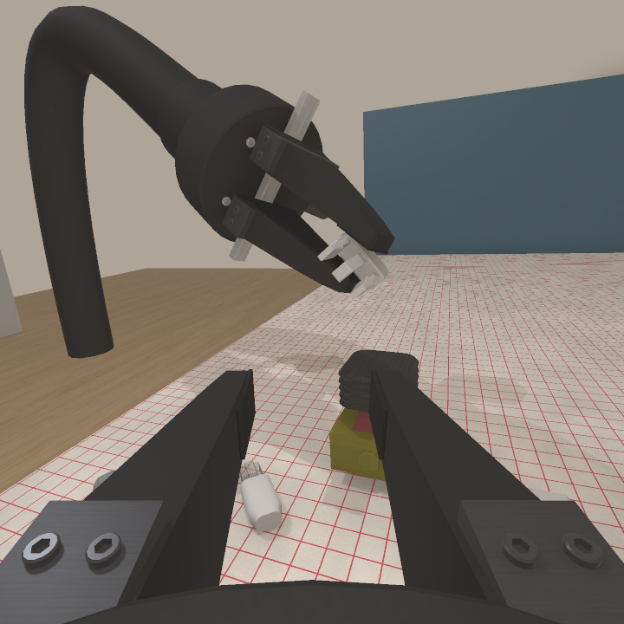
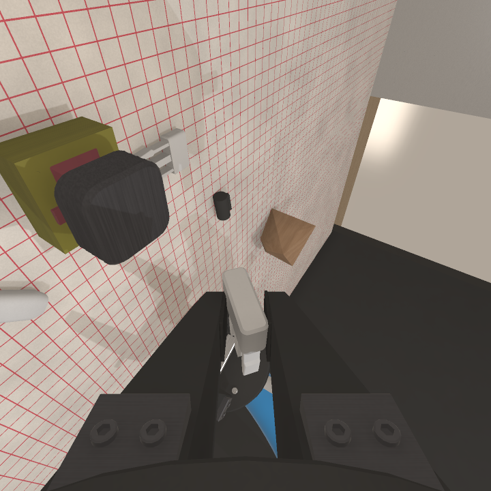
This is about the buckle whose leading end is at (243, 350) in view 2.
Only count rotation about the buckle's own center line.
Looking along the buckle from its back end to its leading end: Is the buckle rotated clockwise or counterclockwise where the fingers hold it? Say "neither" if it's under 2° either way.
Counterclockwise
